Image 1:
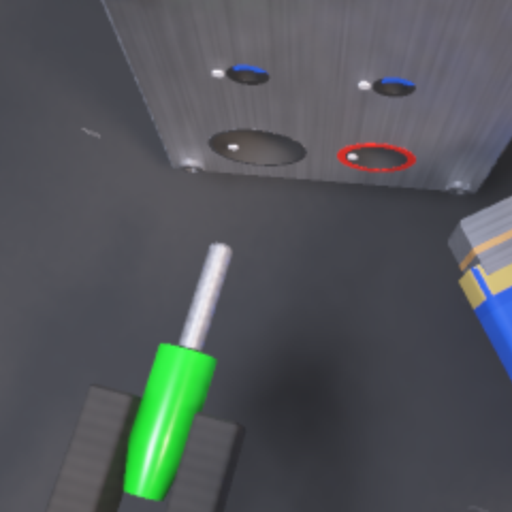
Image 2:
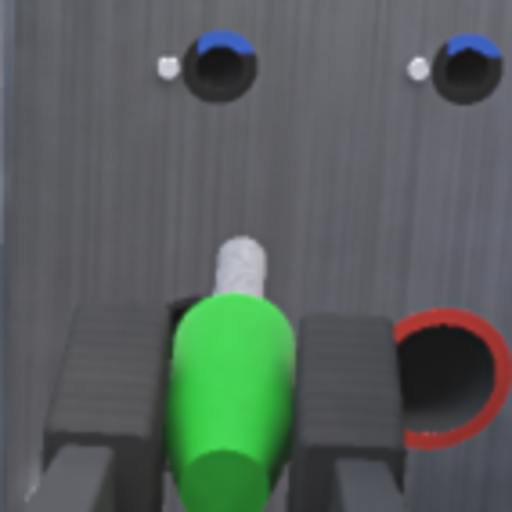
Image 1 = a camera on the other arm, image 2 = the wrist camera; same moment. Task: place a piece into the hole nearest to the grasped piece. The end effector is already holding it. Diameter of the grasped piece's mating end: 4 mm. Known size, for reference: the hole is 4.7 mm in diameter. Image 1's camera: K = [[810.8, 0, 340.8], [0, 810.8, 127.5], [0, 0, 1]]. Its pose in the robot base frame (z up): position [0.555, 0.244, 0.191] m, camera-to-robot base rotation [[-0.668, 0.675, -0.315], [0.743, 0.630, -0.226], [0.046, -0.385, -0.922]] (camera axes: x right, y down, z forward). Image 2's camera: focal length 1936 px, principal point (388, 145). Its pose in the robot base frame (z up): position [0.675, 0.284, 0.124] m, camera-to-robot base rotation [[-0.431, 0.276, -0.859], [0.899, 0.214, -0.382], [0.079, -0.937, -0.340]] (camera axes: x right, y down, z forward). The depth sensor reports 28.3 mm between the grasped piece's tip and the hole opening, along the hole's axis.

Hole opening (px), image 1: (247, 75)
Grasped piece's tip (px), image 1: (222, 245)
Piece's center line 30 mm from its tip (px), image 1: (164, 430)
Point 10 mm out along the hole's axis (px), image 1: (240, 128)
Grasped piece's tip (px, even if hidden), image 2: (242, 256)
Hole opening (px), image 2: (219, 67)
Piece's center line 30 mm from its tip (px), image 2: (229, 422)
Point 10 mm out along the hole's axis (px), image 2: (234, 101)
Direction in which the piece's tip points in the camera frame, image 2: [-0.04, -0.34, 0.94]
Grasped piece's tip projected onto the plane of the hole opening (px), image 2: (201, 141)
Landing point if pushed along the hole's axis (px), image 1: (242, 93)
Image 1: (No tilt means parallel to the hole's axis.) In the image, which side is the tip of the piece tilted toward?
Right
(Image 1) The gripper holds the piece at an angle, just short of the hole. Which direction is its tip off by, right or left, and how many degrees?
Right, 10 degrees
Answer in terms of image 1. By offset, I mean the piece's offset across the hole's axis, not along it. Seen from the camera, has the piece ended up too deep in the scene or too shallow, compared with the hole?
Too deep
